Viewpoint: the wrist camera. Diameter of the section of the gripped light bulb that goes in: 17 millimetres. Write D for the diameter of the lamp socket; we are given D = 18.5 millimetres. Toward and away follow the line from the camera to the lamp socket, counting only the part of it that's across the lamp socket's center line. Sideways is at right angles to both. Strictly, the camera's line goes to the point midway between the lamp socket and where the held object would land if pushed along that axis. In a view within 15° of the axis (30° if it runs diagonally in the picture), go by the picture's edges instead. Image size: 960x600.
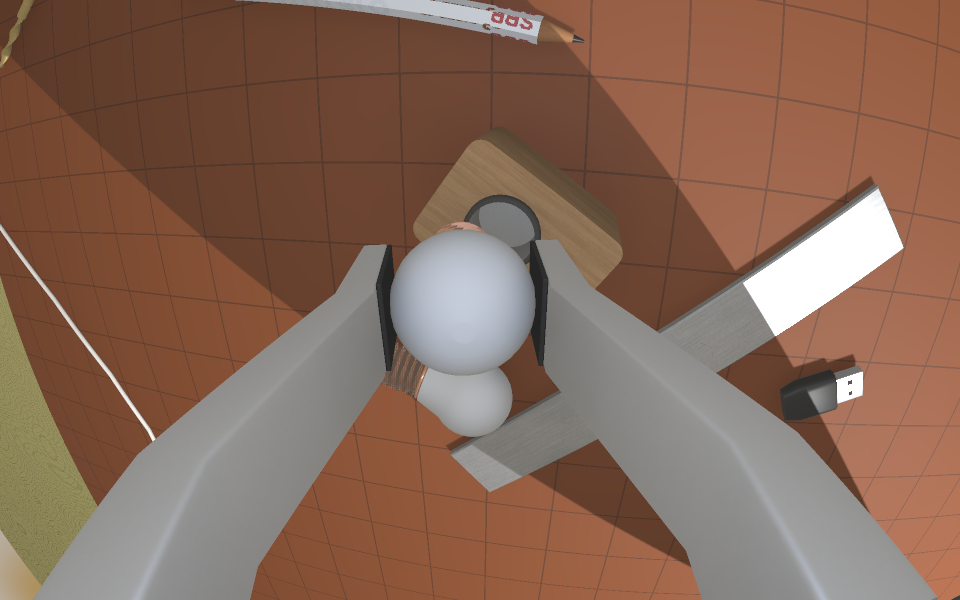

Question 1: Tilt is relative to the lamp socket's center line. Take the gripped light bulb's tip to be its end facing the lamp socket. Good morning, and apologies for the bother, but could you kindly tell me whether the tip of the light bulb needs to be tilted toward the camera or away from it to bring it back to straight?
Toward
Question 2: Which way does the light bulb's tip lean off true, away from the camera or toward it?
Away
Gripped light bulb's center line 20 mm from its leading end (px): (461, 277)
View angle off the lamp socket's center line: 20°
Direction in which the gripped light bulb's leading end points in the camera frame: [-0.04, -0.36, 0.93]
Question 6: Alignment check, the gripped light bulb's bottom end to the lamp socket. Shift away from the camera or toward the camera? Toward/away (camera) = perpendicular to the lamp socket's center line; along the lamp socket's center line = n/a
Toward
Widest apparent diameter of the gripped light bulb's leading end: 60 px
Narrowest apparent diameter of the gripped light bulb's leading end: 57 px
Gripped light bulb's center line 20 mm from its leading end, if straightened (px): (441, 282)
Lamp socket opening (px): (500, 235)
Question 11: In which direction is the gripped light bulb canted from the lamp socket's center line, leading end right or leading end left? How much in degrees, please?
10° left
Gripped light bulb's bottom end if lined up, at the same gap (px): (494, 246)
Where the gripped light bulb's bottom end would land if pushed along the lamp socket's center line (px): (468, 240)
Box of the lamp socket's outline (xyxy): [466, 202, 534, 267]
